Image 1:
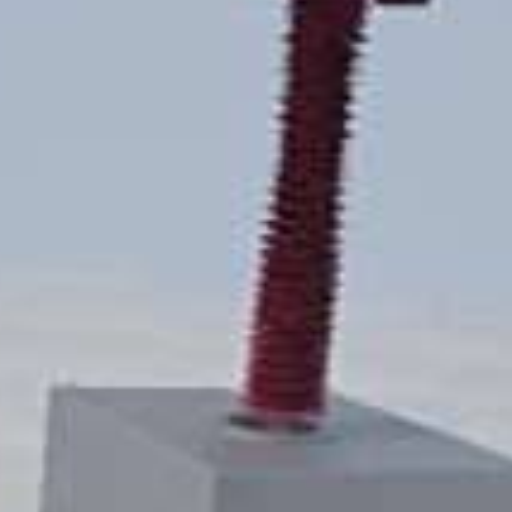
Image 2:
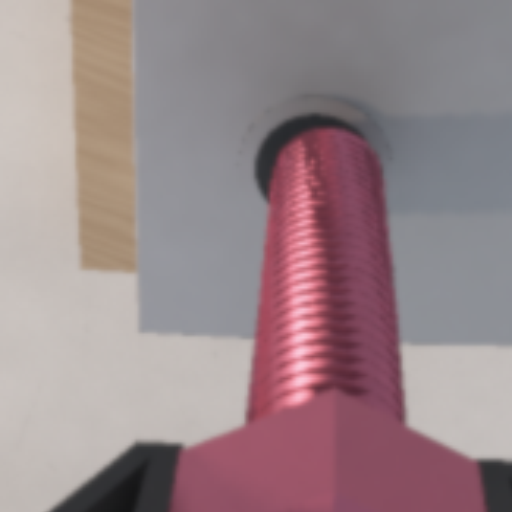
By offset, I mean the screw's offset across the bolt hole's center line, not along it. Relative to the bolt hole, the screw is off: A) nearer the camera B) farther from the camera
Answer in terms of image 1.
B
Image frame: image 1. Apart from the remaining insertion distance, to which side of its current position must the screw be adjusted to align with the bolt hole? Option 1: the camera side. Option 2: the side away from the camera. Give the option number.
1
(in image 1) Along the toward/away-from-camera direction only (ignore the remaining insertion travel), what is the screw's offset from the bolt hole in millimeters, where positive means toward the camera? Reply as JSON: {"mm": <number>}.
{"mm": -0.9}
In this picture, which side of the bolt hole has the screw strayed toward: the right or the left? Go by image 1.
It has strayed toward the right.
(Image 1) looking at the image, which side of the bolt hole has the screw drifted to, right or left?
right
